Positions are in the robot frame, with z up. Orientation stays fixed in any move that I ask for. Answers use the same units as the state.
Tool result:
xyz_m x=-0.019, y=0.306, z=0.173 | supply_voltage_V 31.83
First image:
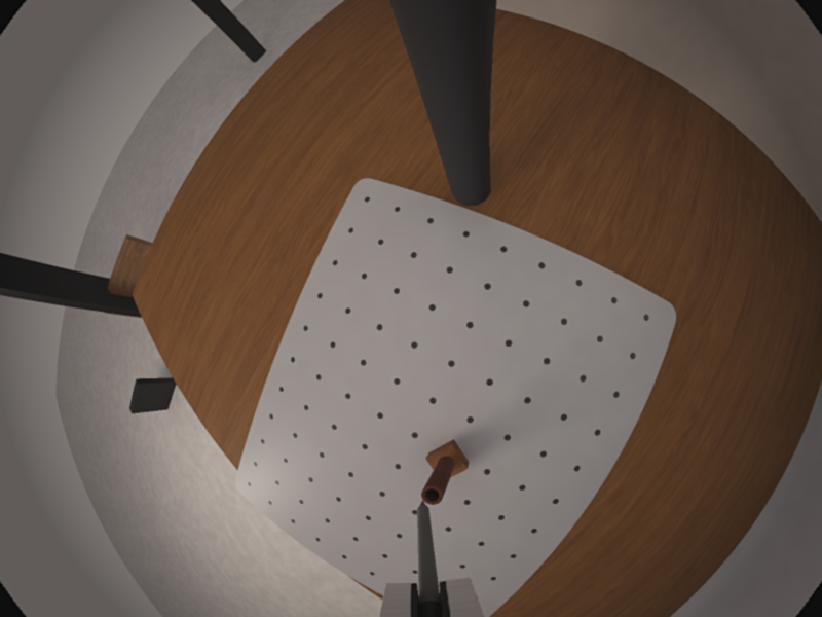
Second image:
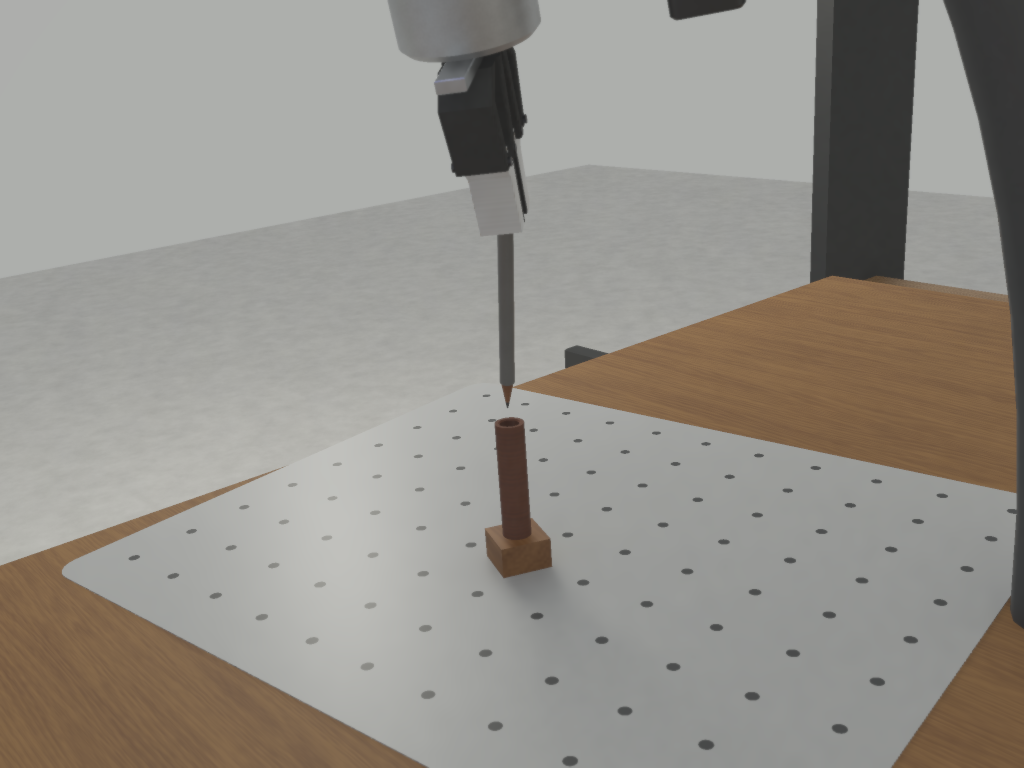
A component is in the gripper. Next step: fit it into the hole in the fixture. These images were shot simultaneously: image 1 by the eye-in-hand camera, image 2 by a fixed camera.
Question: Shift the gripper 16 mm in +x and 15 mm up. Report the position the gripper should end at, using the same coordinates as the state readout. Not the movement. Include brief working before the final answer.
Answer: Now at x=-0.019, y=0.306, z=0.173
Move by x=0.016, y=0.000, z=0.015
x: -0.019 + 0.016 = -0.003
y: 0.306 + 0.000 = 0.306
z: 0.173 + 0.015 = 0.188
=> x=-0.003, y=0.306, z=0.188
